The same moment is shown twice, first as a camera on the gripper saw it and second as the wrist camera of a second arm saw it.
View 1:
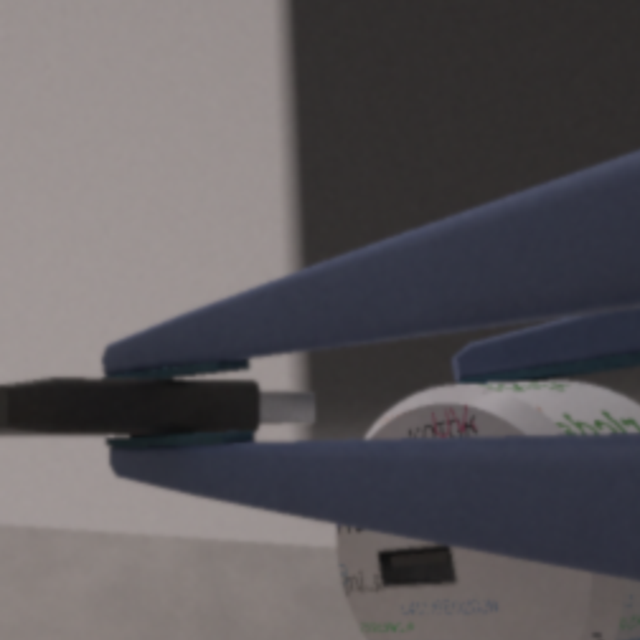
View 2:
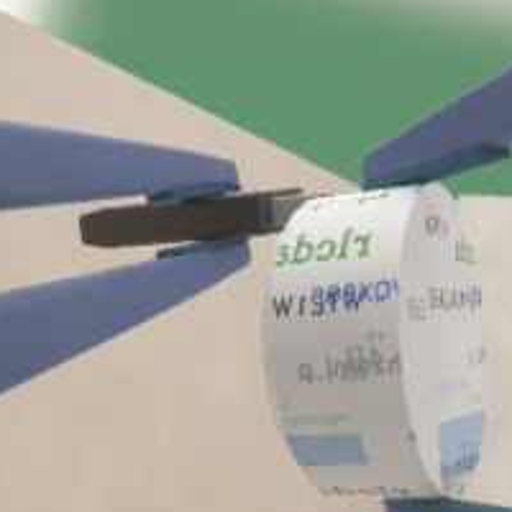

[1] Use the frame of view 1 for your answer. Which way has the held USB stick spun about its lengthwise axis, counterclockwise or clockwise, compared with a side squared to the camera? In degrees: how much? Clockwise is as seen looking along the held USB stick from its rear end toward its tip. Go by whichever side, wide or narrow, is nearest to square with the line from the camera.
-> counterclockwise, 2°

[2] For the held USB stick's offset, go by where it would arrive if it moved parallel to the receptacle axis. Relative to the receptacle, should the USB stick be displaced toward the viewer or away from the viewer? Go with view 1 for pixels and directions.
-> Toward the viewer

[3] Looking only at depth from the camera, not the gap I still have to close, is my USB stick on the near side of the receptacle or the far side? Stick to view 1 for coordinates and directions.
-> It's on the far side.

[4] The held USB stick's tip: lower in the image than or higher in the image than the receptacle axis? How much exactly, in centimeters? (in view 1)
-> higher, 2.33 cm

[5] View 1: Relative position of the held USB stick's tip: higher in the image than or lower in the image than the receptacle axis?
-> higher

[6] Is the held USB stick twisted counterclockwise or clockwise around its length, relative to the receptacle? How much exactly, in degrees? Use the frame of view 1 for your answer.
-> clockwise, 9°

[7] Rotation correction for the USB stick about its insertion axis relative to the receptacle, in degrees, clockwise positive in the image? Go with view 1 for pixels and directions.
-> -9

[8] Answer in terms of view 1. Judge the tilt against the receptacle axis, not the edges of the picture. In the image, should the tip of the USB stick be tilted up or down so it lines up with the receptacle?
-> up

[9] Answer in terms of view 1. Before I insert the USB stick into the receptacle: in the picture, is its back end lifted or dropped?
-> Lifted

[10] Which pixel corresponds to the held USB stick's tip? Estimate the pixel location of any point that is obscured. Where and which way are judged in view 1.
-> (287, 409)

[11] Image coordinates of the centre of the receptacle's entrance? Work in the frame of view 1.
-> (415, 566)

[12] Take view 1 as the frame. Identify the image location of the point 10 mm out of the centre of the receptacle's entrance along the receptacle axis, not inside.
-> (355, 573)

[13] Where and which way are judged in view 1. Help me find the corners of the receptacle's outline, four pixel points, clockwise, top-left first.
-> (377, 551), (450, 544), (456, 582), (383, 586)

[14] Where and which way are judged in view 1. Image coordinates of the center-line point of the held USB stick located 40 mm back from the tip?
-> (46, 408)

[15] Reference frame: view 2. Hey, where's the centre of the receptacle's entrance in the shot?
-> (332, 355)

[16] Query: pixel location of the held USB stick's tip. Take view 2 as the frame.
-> (352, 203)

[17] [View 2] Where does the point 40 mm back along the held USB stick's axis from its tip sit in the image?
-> (144, 223)

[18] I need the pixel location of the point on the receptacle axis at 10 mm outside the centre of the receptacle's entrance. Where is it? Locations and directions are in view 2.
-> (272, 359)

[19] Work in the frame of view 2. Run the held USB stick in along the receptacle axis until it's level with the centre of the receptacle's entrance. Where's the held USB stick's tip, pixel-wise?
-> (362, 202)

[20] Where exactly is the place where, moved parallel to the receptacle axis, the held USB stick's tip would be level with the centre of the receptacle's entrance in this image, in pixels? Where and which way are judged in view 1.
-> (296, 408)

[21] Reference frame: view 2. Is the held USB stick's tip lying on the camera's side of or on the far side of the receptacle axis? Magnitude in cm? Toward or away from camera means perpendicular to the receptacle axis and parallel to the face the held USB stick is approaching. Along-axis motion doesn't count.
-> far side, 1.93 cm

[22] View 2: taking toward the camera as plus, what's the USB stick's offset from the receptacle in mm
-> -19.3 mm

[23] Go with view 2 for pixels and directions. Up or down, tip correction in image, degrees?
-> Up 2°

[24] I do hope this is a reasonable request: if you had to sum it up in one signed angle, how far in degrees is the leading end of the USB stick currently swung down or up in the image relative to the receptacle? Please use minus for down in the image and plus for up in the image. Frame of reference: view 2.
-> -2°

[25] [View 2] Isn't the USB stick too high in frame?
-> Yes
